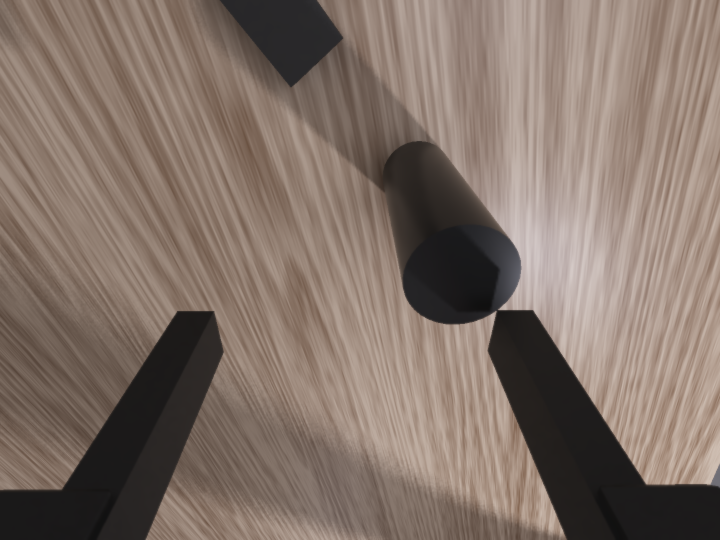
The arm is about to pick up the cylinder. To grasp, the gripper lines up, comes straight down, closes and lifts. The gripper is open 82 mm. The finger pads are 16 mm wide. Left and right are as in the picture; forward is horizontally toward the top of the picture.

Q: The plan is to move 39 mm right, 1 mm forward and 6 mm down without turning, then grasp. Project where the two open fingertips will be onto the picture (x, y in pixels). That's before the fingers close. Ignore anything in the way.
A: [349, 313] and [607, 312]

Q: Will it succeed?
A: No
